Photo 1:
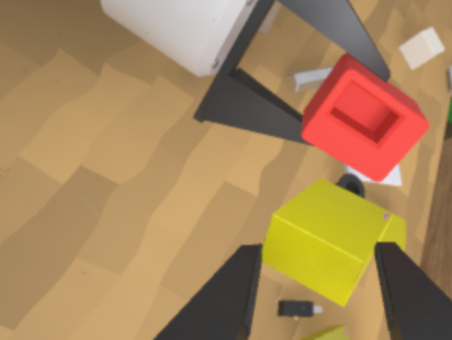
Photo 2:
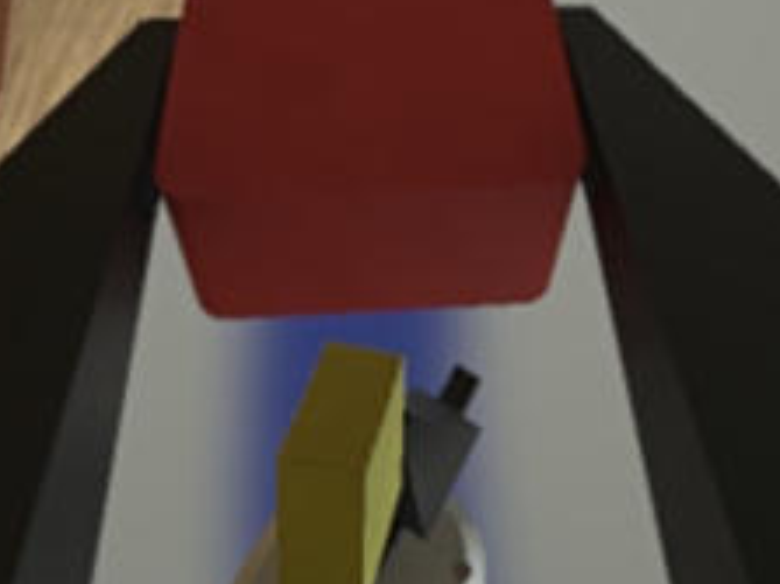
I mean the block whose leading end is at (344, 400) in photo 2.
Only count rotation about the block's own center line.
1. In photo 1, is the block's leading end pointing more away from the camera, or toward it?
away
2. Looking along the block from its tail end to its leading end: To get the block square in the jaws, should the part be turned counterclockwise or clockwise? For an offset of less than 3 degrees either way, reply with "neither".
counterclockwise
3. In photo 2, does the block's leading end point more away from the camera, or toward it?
toward
